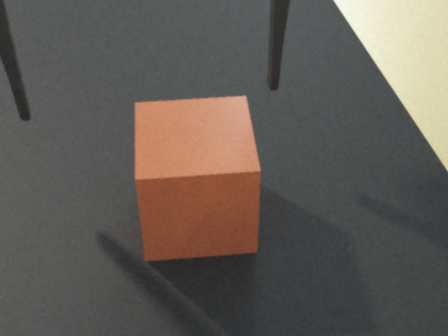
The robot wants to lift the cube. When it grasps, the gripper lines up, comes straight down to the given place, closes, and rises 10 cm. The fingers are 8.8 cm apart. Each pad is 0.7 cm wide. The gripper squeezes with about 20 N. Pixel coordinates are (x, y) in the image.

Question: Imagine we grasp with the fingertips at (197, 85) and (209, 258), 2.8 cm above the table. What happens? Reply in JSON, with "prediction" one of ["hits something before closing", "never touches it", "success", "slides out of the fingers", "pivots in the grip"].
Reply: {"prediction": "success"}
